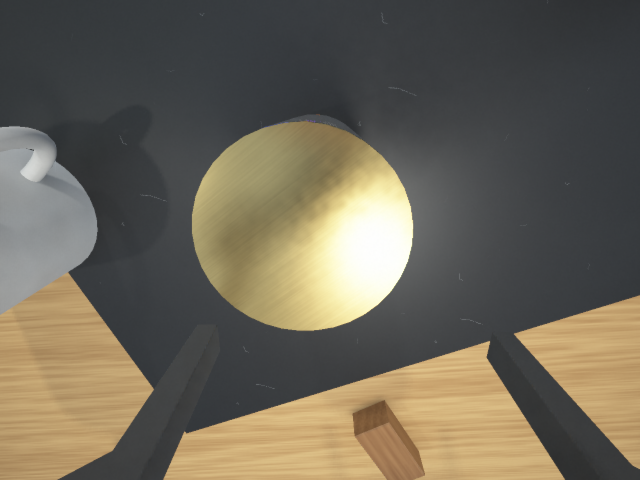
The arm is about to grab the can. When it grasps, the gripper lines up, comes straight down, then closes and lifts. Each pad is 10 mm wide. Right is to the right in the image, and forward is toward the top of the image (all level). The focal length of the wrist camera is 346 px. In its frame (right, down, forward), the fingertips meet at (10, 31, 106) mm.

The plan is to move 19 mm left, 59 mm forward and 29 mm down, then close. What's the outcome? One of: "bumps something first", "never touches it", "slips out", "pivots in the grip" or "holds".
slips out

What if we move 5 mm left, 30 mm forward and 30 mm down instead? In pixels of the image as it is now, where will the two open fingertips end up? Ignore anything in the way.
(219, 217) and (451, 222)

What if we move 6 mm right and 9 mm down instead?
(244, 322) and (495, 328)

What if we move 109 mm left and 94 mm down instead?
(76, 233) and (222, 236)

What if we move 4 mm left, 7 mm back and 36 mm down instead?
(236, 297) and (437, 301)
